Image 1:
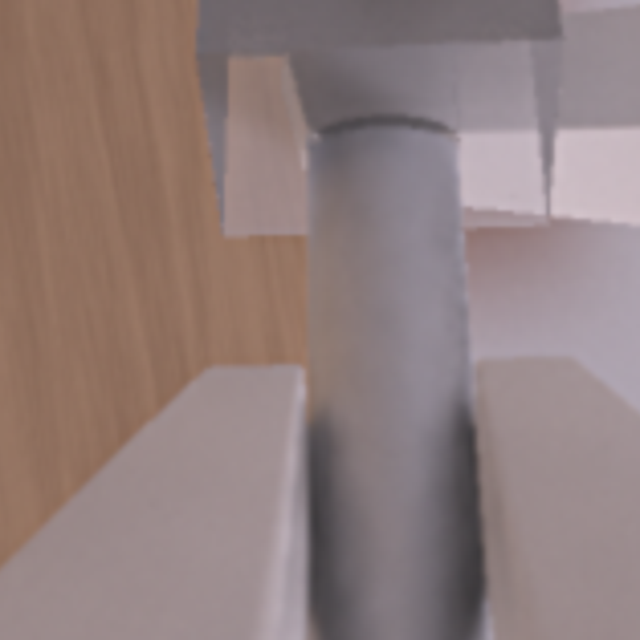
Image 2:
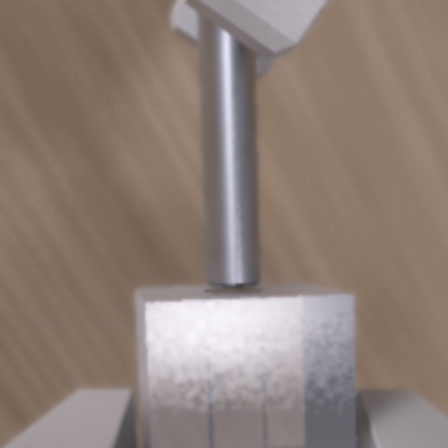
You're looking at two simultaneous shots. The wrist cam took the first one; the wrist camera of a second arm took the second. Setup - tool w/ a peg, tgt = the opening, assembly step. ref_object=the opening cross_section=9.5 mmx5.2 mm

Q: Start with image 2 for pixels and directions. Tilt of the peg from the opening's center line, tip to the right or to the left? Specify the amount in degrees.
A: 0°
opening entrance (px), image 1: x=382, y=144
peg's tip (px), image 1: x=382, y=150
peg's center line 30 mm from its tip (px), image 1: x=396, y=580
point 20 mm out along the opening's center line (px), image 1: x=391, y=412
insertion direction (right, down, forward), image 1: [-0.01, -0.81, 0.59]
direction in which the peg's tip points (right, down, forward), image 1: [-0.01, -0.81, 0.59]
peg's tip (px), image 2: x=233, y=284
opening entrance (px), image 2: x=233, y=290
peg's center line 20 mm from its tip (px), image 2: x=226, y=54
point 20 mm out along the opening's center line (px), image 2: x=226, y=61
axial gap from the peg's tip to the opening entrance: 0.5 mm
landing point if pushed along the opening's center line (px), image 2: x=233, y=290
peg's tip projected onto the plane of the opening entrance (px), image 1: x=382, y=144
